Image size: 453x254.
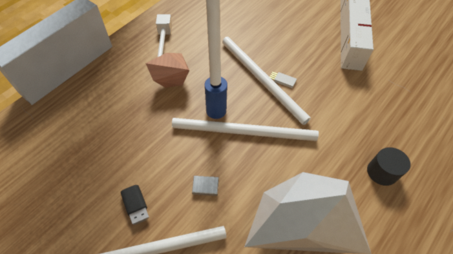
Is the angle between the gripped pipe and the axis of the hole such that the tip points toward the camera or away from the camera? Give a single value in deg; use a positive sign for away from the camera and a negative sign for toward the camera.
-5
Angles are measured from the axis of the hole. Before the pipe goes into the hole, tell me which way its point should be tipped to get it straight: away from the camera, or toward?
Away
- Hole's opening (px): [215, 84]
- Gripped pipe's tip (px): [215, 81]
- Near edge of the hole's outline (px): [216, 88]
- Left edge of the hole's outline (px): [210, 84]
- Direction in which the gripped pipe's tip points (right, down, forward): [0.05, 0.57, 0.82]
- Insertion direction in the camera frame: [0.04, 0.50, 0.86]
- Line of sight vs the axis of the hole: 42 degrees
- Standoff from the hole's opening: 6.3 mm
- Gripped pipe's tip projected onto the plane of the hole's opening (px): [215, 86]
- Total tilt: 5 degrees
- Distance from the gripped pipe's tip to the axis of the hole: 2.7 mm
